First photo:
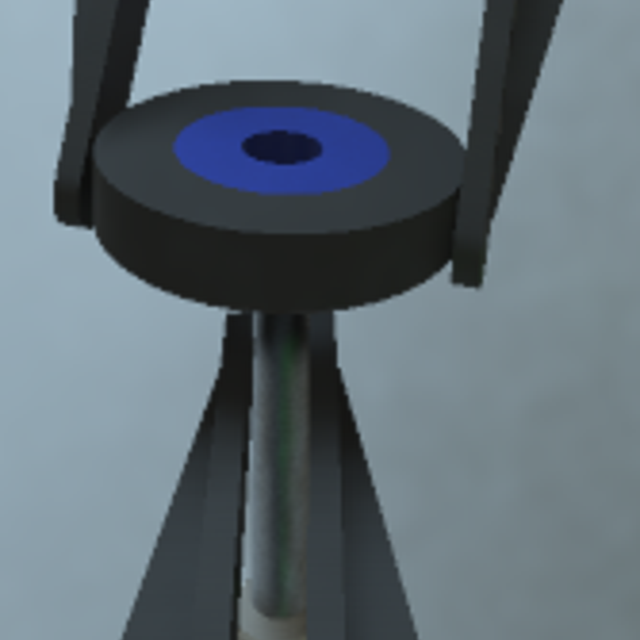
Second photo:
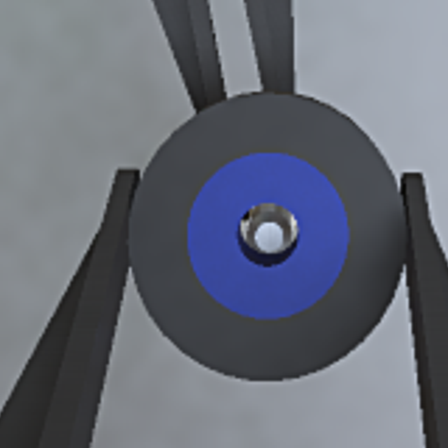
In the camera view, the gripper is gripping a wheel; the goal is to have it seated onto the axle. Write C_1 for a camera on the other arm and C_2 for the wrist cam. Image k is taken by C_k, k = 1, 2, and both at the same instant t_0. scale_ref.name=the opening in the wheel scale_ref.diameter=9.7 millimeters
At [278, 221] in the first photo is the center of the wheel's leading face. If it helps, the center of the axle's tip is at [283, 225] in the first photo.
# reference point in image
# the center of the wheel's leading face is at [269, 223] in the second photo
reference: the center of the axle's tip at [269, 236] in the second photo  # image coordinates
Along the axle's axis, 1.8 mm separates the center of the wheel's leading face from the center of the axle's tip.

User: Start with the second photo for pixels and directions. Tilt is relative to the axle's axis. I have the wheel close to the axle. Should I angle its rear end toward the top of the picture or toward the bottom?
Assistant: Top
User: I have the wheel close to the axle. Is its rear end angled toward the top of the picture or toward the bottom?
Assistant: Bottom
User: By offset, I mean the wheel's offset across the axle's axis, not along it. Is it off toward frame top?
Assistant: Yes
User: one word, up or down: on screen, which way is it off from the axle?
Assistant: up
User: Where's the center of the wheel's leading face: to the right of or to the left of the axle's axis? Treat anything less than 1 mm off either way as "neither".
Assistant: neither
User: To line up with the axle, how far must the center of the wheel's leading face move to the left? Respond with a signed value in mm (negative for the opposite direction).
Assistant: 0.0
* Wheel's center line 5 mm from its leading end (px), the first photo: [280, 183]
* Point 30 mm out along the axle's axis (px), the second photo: [266, 260]
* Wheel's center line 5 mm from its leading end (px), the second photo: [268, 229]
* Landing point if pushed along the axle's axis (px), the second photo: [269, 222]
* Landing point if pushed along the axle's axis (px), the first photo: [278, 235]
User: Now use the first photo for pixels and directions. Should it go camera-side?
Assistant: No.
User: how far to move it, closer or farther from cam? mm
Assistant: farther, 2.3 mm
